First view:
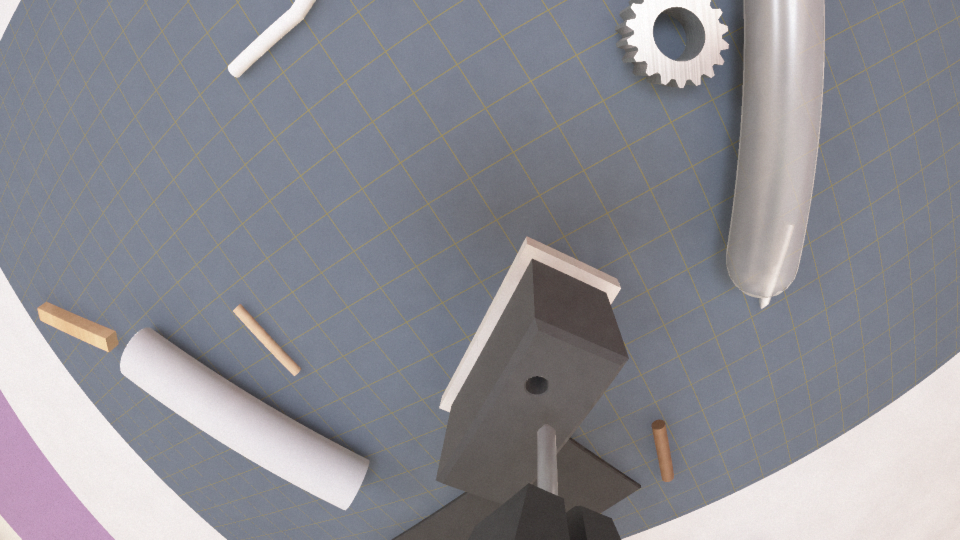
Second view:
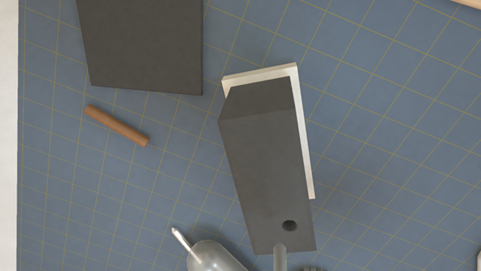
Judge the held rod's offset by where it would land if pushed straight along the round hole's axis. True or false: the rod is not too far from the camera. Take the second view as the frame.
True
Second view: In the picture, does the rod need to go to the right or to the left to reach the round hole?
It needs to go to the right.
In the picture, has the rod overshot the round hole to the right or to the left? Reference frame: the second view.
It has overshot to the left.
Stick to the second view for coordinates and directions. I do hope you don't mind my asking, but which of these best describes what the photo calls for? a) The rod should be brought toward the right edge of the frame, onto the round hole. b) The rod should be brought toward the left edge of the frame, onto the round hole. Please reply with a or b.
a
